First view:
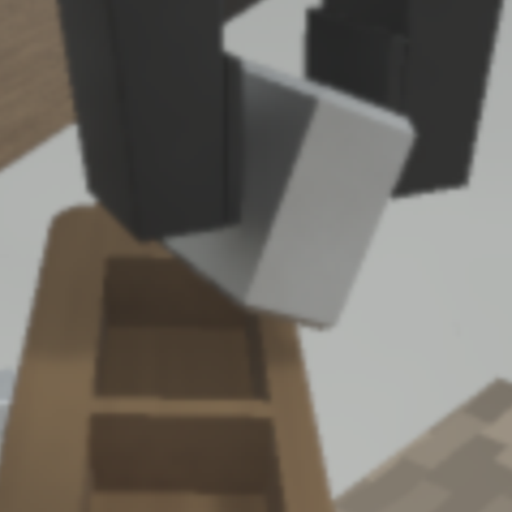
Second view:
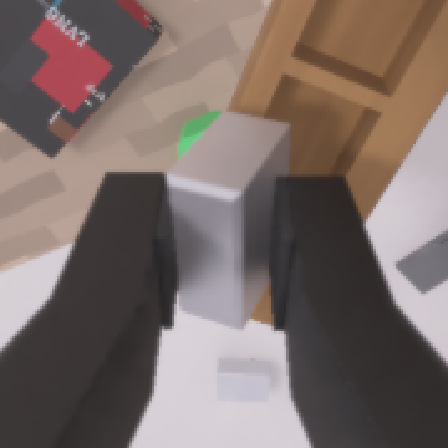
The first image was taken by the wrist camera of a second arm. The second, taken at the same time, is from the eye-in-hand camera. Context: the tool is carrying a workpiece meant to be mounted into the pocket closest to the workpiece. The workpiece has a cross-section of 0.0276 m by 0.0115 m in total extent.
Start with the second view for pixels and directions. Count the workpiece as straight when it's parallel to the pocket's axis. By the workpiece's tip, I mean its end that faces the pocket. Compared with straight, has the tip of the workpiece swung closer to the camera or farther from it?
closer
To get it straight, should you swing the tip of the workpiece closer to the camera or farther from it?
farther
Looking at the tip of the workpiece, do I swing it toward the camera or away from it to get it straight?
Away
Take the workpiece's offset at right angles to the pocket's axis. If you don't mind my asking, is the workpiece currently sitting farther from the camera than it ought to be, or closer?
closer
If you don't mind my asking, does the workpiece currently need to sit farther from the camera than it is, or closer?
farther
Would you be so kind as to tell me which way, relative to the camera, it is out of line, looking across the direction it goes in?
Toward the camera
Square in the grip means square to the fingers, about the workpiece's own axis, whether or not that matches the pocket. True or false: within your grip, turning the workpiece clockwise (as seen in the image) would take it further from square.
False
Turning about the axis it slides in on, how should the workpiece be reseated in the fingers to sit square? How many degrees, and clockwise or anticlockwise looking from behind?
2 degrees clockwise
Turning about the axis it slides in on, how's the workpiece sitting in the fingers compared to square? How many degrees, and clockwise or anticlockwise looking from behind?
2 degrees anticlockwise
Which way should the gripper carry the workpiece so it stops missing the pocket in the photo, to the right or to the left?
It should carry it to the right.
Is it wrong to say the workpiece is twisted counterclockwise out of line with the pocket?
No
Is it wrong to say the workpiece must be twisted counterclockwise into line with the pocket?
Yes
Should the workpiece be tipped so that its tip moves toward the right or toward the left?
Its tip should move toward the left.
